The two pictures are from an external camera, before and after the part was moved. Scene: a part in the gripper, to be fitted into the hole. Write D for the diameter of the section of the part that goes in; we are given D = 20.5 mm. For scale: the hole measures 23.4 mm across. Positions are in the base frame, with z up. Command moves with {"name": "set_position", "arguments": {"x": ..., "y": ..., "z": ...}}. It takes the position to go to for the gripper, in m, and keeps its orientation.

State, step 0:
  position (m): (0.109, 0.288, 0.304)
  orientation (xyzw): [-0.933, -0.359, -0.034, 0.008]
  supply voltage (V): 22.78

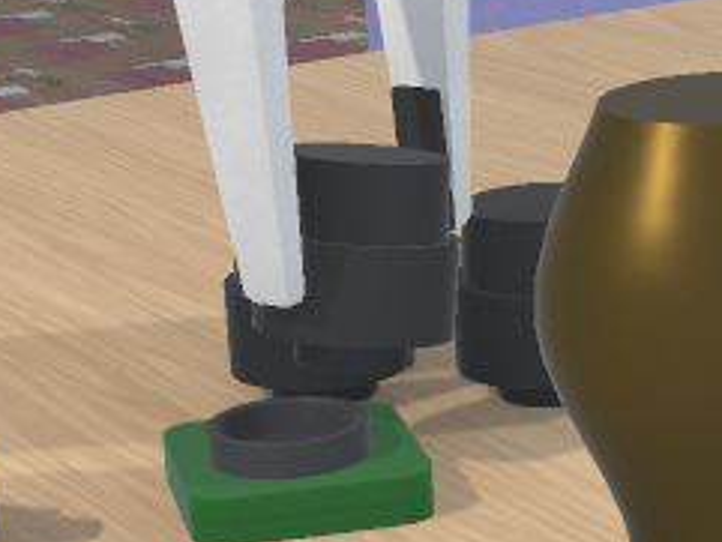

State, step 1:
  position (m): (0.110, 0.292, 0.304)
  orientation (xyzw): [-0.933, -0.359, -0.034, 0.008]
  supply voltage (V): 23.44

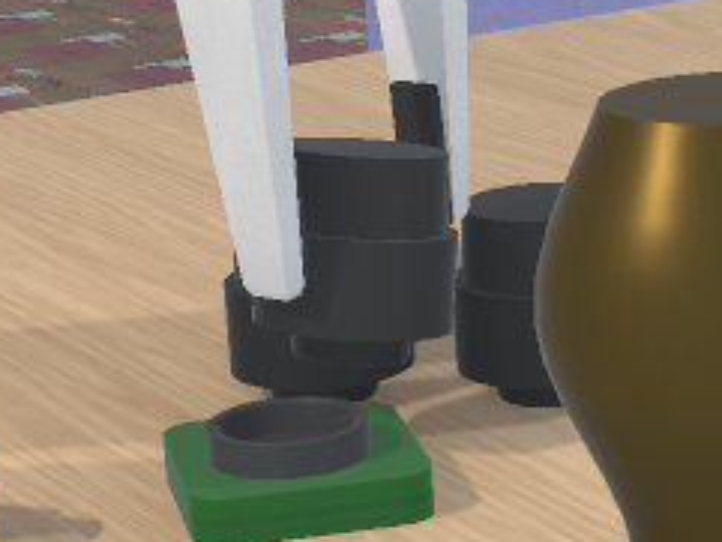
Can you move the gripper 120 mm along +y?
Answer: {"name": "set_position", "arguments": {"x": 0.110, "y": 0.412, "z": 0.304}}

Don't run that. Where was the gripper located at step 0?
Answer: (0.109, 0.288, 0.304)

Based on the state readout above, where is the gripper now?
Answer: (0.110, 0.292, 0.304)
